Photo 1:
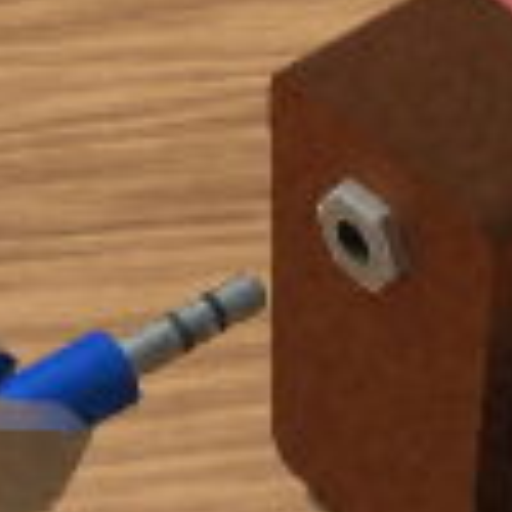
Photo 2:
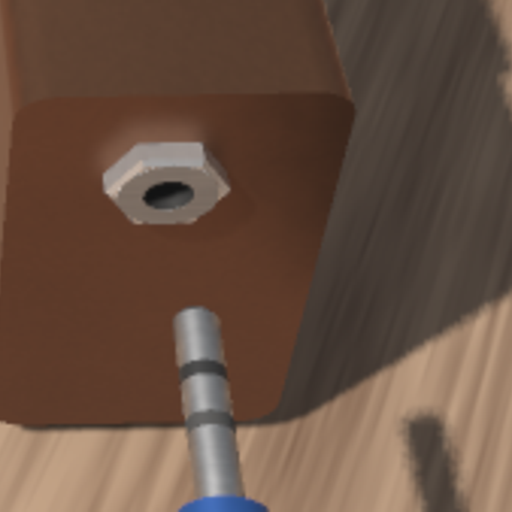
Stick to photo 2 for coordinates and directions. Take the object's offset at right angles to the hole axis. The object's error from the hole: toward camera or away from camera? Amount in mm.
Toward camera, 1 mm.

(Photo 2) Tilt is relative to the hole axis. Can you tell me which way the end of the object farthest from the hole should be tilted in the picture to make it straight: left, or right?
Right
